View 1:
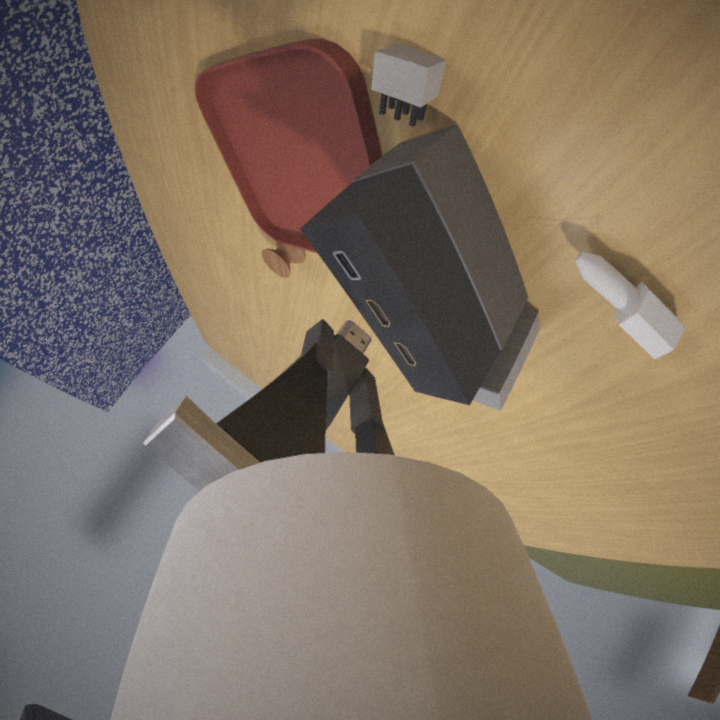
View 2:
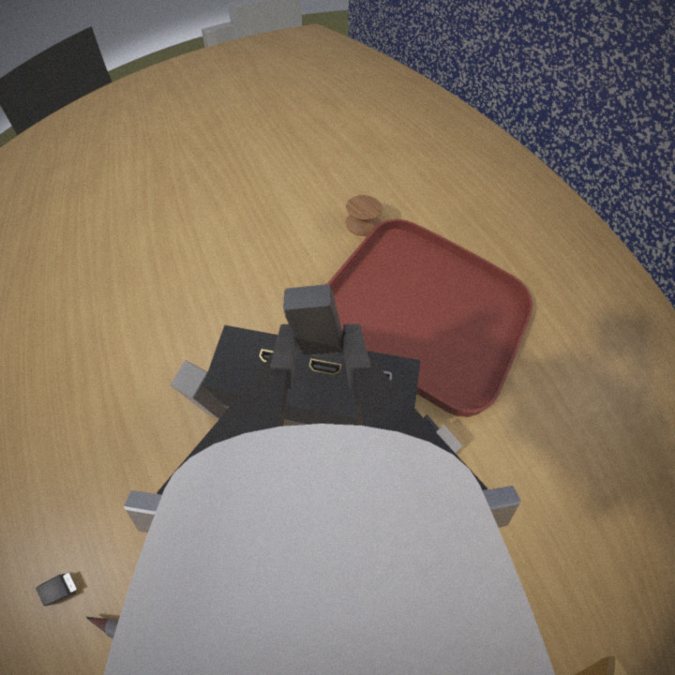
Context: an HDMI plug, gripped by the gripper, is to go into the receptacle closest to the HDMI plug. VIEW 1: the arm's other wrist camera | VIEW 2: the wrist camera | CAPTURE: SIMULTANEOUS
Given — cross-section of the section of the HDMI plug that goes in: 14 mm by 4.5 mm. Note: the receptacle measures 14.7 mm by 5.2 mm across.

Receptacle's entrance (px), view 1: (379, 313)
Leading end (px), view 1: (360, 329)
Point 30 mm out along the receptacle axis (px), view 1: (337, 366)
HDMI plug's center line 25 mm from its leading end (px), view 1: (329, 379)
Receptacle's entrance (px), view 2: (324, 367)
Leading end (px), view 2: (325, 352)
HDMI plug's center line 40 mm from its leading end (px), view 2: (310, 306)
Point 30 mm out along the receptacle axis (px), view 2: (322, 340)
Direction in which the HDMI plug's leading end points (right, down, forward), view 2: [0.12, 0.47, 0.87]
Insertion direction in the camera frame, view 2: [0.00, 0.45, 0.90]
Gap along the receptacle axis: 10.2 mm
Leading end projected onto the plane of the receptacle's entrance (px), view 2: (326, 360)
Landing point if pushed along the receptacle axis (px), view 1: (373, 313)
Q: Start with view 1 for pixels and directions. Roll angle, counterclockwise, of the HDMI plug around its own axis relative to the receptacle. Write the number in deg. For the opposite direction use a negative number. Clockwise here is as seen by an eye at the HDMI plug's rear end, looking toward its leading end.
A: 13
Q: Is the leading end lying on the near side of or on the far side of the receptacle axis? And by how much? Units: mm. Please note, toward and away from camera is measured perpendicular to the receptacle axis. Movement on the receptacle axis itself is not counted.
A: Far side, 2.9 mm
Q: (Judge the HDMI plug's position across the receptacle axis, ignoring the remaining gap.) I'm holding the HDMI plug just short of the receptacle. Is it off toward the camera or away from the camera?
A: It's off away from the camera.
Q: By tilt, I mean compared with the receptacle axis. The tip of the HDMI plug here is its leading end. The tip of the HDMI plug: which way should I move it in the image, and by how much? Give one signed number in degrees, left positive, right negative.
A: -6°
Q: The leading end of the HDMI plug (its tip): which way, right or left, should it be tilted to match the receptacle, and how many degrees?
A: Right, 6°
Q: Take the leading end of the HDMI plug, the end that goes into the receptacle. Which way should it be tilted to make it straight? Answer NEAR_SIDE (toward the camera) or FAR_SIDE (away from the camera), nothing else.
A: FAR_SIDE
